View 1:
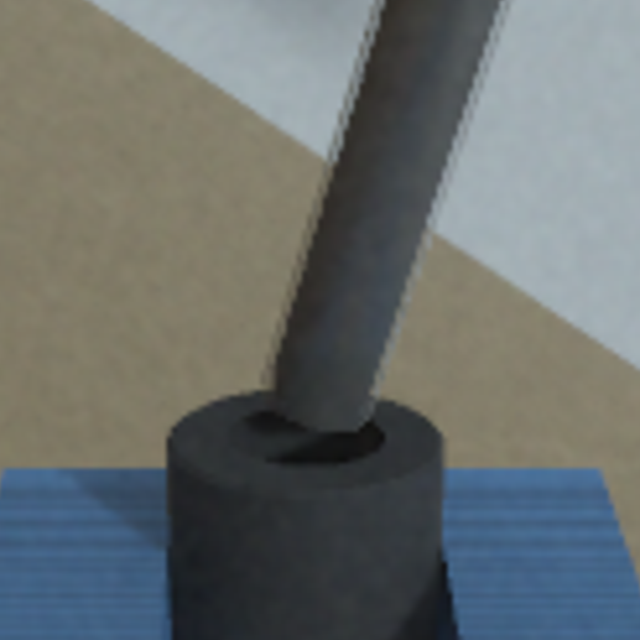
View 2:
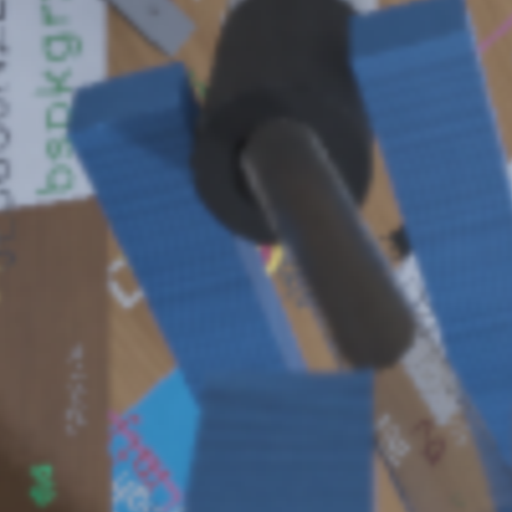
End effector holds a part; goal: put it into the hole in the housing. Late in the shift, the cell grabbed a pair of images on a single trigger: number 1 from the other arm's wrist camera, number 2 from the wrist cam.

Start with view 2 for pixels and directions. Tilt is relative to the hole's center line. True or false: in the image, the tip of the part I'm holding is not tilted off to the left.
False

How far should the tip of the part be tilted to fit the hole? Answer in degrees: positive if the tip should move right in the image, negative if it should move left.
+16°

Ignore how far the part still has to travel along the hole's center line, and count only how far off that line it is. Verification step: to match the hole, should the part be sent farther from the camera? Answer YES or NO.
YES

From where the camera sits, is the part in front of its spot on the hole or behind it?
in front
